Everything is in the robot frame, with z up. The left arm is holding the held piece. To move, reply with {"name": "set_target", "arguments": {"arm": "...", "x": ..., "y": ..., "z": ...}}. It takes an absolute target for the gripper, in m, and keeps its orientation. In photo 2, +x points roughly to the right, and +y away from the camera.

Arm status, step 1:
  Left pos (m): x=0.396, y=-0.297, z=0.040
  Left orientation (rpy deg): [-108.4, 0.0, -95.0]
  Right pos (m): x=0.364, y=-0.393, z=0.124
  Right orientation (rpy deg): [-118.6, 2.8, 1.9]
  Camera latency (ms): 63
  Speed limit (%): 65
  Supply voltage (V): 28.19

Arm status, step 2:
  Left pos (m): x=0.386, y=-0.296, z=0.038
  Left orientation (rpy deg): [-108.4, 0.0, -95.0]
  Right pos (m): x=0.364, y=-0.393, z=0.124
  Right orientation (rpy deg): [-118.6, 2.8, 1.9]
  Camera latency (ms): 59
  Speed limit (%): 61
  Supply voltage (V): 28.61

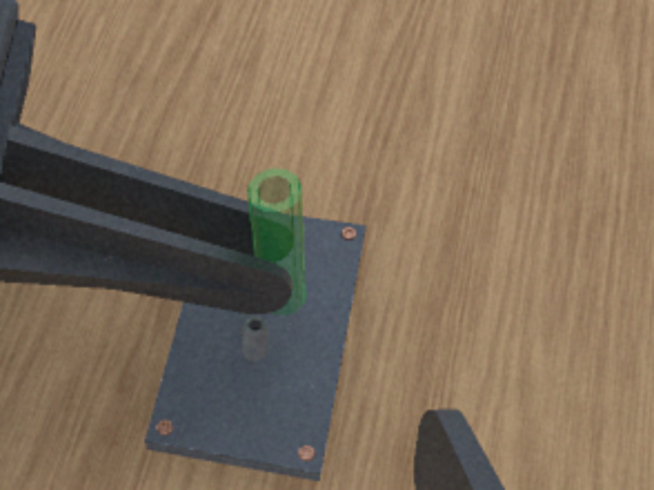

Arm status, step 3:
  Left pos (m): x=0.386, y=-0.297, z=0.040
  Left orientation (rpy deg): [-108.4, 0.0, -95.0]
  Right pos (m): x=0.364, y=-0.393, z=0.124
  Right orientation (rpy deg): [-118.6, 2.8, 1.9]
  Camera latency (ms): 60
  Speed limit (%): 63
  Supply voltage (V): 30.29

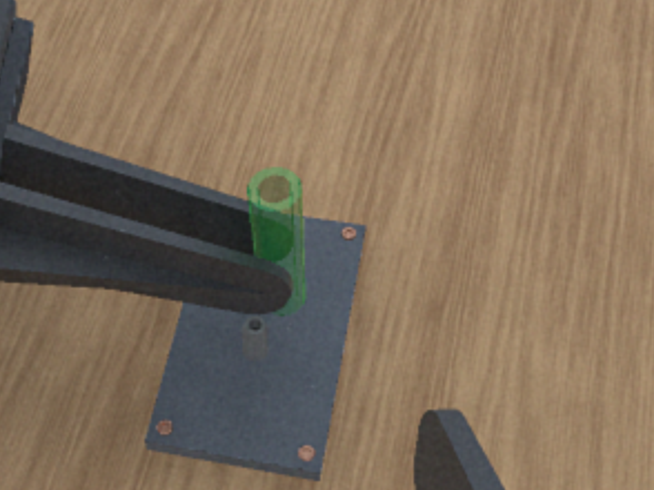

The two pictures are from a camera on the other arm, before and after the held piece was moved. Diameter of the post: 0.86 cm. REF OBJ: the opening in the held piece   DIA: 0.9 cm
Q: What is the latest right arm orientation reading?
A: [-118.6, 2.8, 1.9]
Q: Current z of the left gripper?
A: 0.040 m
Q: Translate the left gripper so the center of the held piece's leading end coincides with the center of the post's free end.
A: {"name": "set_target", "arguments": {"arm": "left", "x": 0.377, "y": -0.303, "z": 0.033}}
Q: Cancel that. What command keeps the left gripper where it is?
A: {"name": "set_target", "arguments": {"arm": "left", "x": 0.386, "y": -0.297, "z": 0.040}}
